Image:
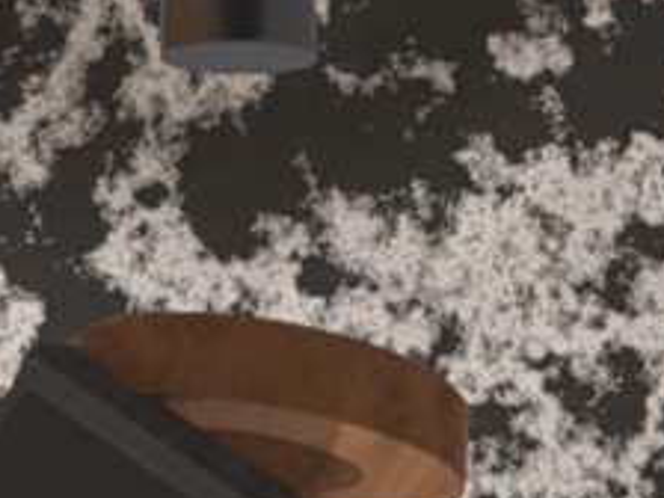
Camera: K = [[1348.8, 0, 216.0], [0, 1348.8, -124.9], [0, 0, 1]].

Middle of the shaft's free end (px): (238, 58)
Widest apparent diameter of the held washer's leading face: 406 px
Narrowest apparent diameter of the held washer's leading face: 115 px
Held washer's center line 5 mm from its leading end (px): (255, 456)
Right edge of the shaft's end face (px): (317, 59)
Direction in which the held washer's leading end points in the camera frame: [0.16, -0.80, 0.58]
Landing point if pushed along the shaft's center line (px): (264, 72)
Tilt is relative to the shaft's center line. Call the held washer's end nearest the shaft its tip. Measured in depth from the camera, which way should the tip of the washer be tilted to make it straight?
Toward the camera
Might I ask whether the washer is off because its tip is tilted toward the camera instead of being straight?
No
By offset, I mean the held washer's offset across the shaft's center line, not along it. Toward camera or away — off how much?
5.0 mm away from the camera.
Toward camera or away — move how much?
5.0 mm toward the camera.
